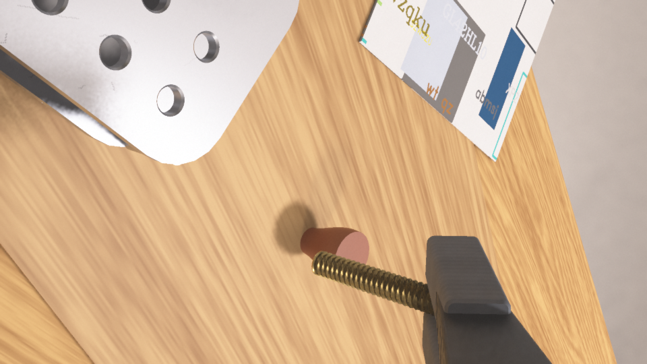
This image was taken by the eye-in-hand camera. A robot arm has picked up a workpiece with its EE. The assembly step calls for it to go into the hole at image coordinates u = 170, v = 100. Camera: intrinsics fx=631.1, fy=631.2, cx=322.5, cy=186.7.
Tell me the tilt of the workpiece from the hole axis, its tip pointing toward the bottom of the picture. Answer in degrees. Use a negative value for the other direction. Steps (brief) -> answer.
Tip at (318, 262)
20 mm back along its center line: (391, 286)
If it were straight, that would be at (385, 289)
The difference has a component of 3.9 px toward the top of the picture
At about 4.73 px/mm, that's 3.9 / 4.73 = 0.8 mm
Its tail end leans asin(0.8 / 20) = 2° that way, so its tip points toward the bottom of the picture
Final answer: 2
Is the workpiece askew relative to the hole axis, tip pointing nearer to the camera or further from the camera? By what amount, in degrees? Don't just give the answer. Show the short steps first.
Tip at (318, 262)
20 mm back along its center line: (391, 286)
If it were straight, that would be at (385, 289)
The difference has a component of 5.6 px further from the camera
At about 2.69 px/mm, that's 5.6 / 2.69 = 2.1 mm
Its tail end leans asin(2.1 / 20) = 6° that way, so its tip points nearer to the camera
Final answer: Nearer, 6°
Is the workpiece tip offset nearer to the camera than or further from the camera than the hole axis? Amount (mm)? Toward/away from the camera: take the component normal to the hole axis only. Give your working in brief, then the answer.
Tip at (318, 262), hole at (170, 100)
Gap along the axis ≈ 41.3 mm
Pushed straight in, it lands at (213, 220)
Its miss has a component of 76.6 px further from the camera
Scale that way ≈ 3.15 px/mm
Offset = 76.6 / 3.15 = 24.3 mm
Final answer: Further, 24.3 mm
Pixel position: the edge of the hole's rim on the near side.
(159, 96)
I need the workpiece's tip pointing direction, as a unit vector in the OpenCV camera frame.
[-0.78, -0.19, 0.59]
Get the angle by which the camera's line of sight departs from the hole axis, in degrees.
33°
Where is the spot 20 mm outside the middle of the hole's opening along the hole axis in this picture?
(218, 110)
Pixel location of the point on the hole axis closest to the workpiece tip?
(281, 123)
